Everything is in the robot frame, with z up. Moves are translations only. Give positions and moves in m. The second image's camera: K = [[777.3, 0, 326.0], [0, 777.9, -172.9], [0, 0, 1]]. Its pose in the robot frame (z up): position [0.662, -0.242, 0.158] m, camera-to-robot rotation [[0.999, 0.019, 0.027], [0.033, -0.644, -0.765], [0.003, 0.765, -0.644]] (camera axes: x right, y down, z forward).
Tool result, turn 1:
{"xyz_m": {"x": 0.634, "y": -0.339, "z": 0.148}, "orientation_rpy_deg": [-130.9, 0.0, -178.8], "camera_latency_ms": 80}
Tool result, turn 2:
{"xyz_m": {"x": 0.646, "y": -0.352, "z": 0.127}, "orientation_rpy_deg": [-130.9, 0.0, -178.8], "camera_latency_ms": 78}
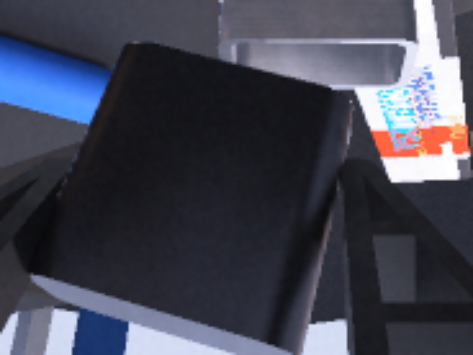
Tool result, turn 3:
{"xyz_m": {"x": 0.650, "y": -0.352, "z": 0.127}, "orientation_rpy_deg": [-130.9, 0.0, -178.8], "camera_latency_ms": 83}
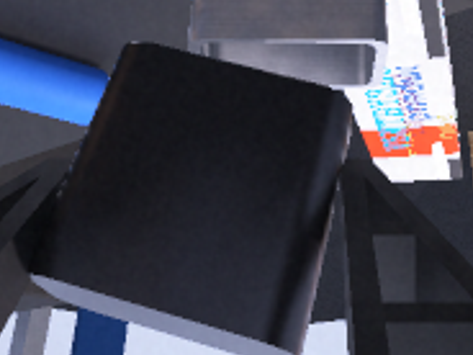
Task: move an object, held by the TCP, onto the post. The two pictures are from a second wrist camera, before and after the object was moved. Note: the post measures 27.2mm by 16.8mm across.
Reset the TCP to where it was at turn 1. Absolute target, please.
{"x": 0.634, "y": -0.339, "z": 0.148}
